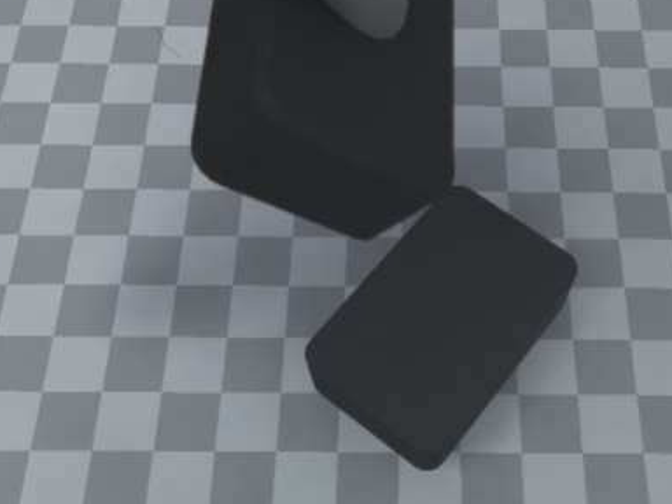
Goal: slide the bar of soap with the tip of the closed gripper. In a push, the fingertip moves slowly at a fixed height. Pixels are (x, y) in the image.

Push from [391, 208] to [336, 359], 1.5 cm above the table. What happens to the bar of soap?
It slides, and turns counterclockwise by about 15° (seen from above).
